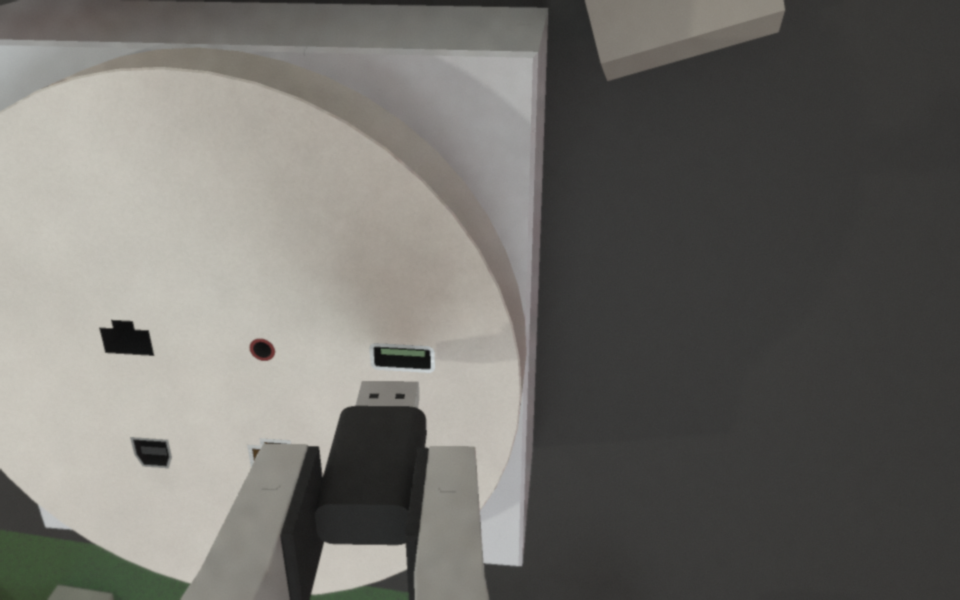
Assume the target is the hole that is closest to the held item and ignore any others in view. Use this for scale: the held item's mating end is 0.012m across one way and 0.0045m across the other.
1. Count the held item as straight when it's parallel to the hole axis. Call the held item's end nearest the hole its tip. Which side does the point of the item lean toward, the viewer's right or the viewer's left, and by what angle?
The viewer's left, 5°

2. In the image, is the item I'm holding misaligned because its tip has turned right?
No

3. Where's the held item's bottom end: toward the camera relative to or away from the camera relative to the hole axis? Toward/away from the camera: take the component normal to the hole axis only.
away
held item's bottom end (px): (390, 389)
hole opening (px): (402, 358)
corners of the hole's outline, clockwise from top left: (373, 346), (430, 349), (431, 369), (374, 366)
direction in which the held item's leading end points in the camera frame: [0.02, -0.48, 0.88]
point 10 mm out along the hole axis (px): (393, 383)
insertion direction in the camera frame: [0.11, -0.47, 0.88]
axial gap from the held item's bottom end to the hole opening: 11 mm
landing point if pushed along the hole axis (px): (400, 361)
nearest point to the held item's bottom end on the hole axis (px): (392, 385)
